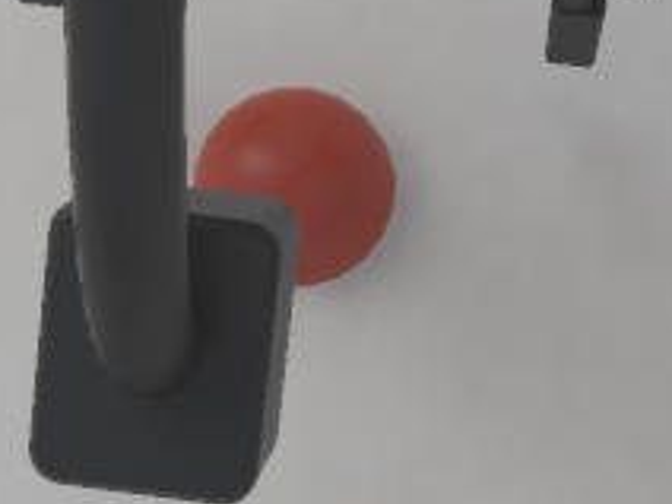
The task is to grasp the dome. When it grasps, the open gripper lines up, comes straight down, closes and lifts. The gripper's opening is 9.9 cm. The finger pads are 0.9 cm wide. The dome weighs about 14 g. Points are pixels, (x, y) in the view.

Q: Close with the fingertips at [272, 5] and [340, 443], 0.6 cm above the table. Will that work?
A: Yes.
